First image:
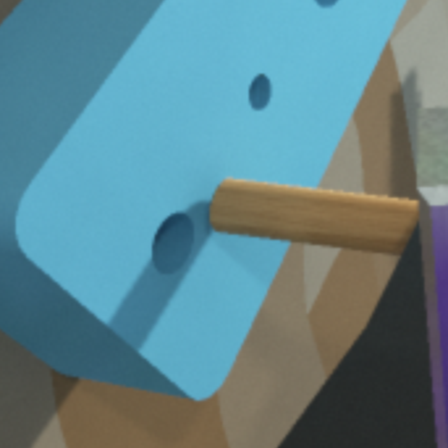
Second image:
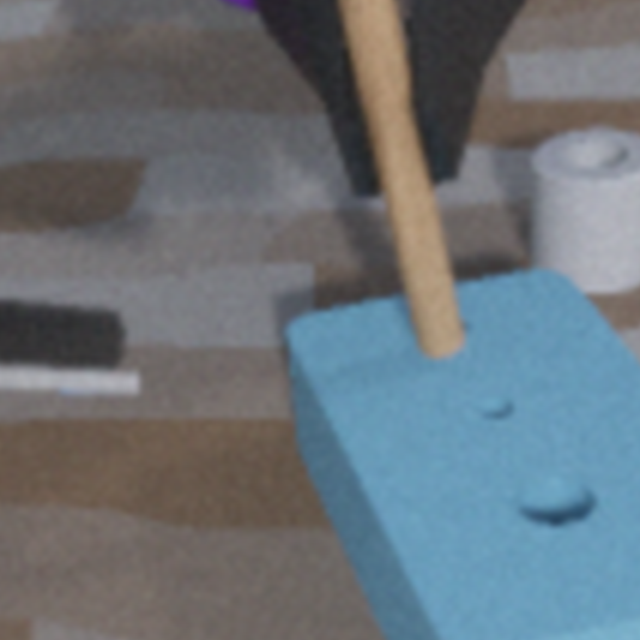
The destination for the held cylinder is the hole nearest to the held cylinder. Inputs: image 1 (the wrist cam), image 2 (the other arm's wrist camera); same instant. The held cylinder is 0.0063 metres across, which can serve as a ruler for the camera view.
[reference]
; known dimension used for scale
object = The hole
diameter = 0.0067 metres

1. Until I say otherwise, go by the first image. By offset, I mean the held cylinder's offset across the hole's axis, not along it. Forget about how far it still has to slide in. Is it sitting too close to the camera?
No

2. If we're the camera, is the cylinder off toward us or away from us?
away from us

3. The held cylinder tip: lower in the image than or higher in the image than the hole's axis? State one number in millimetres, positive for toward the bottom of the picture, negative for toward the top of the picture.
-4.8

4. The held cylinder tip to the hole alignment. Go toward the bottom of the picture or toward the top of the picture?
Down

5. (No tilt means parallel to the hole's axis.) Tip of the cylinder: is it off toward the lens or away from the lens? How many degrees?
Toward the lens, 11°

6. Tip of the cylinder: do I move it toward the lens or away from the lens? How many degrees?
Away from the lens, 11°
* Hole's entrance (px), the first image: [173, 243]
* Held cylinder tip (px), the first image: [221, 204]
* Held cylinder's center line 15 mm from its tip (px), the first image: [342, 219]
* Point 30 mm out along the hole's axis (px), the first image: [415, 274]
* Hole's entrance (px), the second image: [442, 328]
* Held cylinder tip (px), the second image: [441, 344]
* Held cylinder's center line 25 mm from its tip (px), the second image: [408, 191]
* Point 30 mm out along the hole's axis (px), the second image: [435, 127]
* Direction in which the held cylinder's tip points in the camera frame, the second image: [0.25, 0.73, 0.64]
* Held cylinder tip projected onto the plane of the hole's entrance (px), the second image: [442, 354]
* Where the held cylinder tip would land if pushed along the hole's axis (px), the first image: [210, 203]

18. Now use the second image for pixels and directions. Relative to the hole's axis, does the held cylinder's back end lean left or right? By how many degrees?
Left, 8°

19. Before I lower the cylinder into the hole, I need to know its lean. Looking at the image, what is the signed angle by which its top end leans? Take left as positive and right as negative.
8°
